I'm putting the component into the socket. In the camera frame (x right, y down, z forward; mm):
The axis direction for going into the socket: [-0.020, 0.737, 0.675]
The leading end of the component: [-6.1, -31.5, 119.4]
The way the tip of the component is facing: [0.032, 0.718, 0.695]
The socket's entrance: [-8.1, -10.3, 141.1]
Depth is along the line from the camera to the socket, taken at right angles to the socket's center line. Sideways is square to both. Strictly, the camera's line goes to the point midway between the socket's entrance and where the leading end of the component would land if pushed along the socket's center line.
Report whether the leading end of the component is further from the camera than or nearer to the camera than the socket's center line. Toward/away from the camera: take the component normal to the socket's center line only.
Nearer
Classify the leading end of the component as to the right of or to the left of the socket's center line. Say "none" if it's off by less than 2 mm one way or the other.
none
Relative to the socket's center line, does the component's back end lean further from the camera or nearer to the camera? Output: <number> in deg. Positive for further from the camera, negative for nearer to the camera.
-1
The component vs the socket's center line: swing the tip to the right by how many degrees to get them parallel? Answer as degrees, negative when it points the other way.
-3
